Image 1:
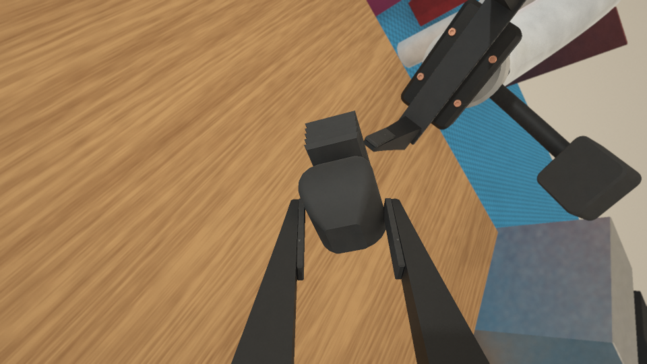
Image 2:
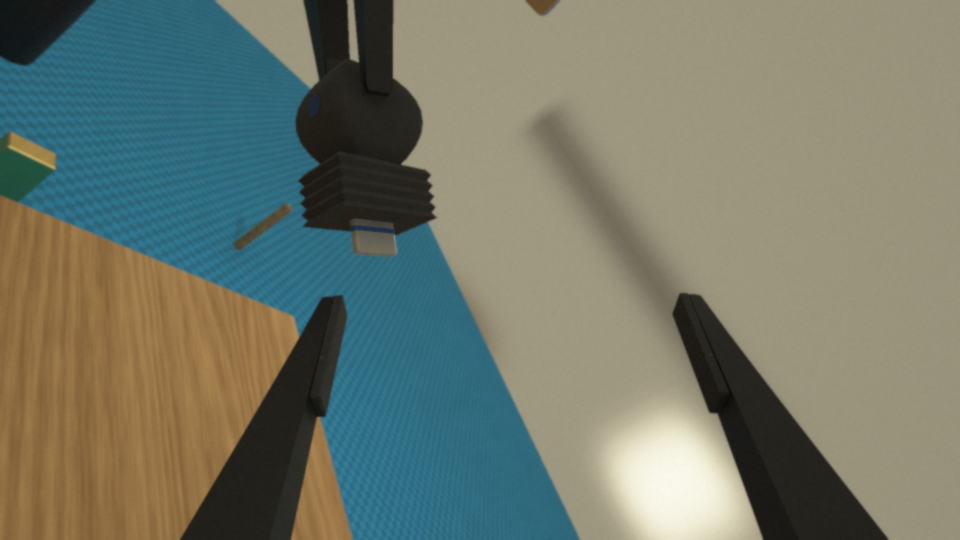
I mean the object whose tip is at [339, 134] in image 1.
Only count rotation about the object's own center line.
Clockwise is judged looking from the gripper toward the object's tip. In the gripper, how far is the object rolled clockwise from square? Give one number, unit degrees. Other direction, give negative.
-17
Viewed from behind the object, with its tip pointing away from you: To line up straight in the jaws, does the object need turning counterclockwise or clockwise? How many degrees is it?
clockwise, 17°
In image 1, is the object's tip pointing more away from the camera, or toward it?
away
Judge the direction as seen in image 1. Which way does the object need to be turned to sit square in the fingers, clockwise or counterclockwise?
clockwise
